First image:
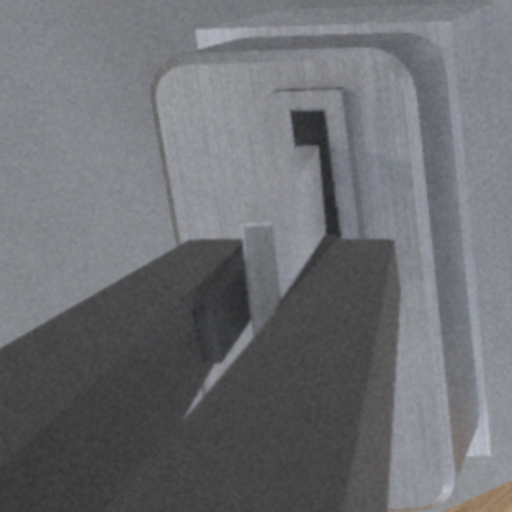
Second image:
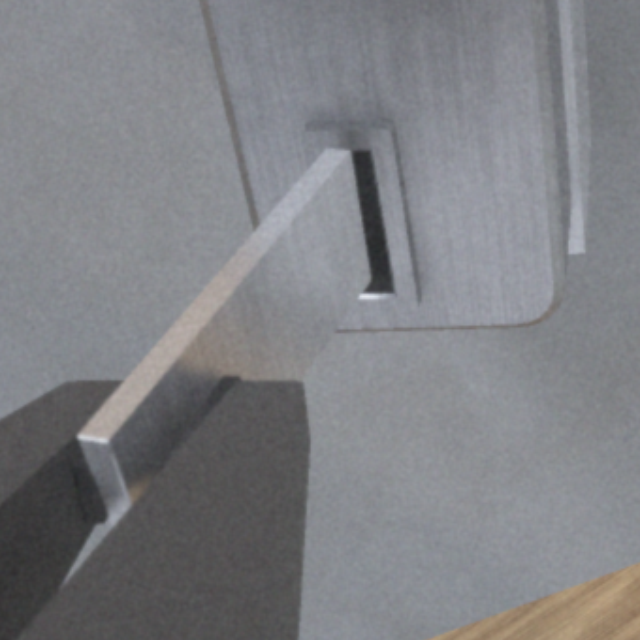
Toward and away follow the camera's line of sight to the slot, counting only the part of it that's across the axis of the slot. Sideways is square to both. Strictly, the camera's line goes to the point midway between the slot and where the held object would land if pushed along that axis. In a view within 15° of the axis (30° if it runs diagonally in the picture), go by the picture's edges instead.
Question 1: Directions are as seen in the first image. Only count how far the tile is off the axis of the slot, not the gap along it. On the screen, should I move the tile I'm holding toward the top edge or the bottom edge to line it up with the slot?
top

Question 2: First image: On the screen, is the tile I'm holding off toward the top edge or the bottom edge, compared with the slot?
bottom

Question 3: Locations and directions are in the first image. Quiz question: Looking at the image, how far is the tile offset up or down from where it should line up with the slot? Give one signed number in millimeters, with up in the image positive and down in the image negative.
-3.7 mm

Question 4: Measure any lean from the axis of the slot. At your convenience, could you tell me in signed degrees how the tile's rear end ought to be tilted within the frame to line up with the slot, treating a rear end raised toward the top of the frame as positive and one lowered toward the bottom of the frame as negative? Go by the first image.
-3°

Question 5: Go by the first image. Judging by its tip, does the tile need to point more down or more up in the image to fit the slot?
up

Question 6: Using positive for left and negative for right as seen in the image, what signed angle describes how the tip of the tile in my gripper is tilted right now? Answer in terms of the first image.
13°

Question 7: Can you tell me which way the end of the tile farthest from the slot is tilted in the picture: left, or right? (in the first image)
Right

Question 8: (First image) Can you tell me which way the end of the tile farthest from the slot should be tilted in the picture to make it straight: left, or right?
Left

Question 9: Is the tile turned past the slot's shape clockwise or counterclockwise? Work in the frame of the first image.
clockwise

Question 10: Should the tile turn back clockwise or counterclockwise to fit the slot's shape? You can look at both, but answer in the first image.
counterclockwise

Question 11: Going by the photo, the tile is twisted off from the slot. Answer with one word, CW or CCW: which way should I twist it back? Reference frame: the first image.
CCW
